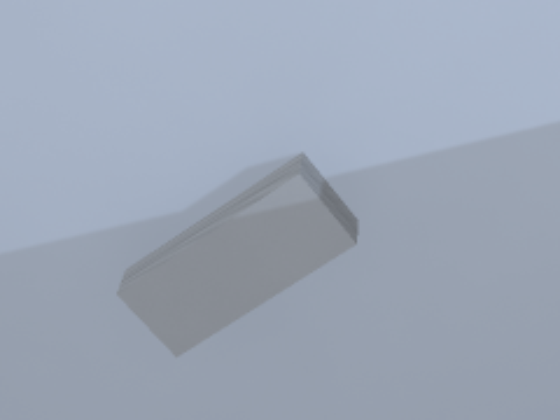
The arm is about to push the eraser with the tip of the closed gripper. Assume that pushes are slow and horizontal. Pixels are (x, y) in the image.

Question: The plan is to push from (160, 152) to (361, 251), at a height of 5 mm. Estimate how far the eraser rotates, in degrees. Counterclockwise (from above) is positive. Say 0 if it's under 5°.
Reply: -44

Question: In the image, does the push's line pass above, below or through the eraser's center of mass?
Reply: Above it

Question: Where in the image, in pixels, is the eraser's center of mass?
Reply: (238, 257)

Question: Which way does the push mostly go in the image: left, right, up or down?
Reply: right
